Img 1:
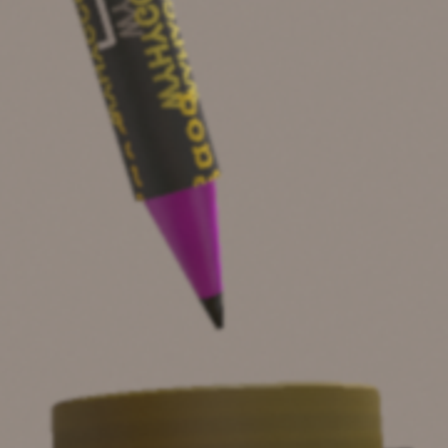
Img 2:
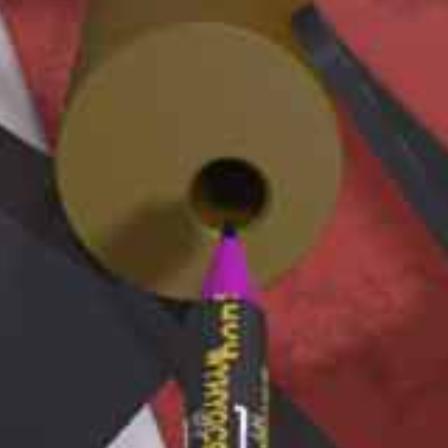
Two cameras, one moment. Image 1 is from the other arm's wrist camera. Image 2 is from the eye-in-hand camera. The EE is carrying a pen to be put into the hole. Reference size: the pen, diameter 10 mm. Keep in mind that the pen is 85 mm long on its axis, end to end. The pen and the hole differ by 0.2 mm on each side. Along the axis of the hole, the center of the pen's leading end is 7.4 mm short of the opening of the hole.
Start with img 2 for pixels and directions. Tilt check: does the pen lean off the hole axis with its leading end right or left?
Right

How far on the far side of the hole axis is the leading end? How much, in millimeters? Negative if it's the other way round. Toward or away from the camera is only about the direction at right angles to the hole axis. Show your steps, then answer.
Img 2: leading end at (228, 222), hole at (227, 198)
Img 1: leading end at (220, 328), hole at (223, 394)
Let g be the gap along the axis, d the offset away from img 2's camera, and s the offset to the right in img 2
s ≈ 0.1 mm
In img 2 it looks 3.0 mm out along the axis: 0.39 g + 0.92 d = 3.0
In img 1 it looks 7.4 mm out along the axis: 1.0 g + 0.06 d + 0.04 s = 7.4
Solving: g = 7.4 mm, d = 0.1 mm
Answer: 0.1

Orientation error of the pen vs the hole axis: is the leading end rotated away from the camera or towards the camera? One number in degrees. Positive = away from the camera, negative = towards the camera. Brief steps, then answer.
If it were straight, the pen would be seen about 24° from end-on
It's seen about 46° from end-on
Its rear end leans 46 - 24 = 22° away from the camera, so its leading end points towards the camera
Answer: -22
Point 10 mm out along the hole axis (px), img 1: (219, 306)
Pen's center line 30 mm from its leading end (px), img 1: (142, 67)
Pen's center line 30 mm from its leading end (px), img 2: (225, 409)
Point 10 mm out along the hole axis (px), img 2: (228, 229)
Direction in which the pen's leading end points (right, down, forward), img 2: [0.03, -0.86, 0.50]
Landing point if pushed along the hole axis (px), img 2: (228, 199)
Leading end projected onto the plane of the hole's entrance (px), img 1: (223, 393)
